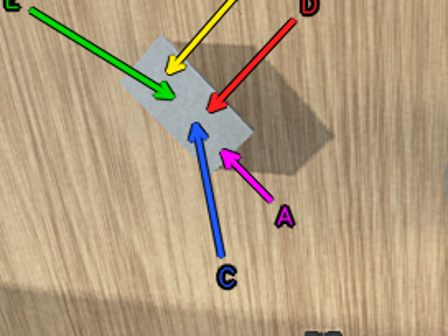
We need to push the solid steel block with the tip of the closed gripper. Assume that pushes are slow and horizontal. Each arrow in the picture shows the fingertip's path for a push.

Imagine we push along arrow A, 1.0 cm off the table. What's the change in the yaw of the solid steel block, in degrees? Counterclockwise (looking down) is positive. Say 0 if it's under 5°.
0
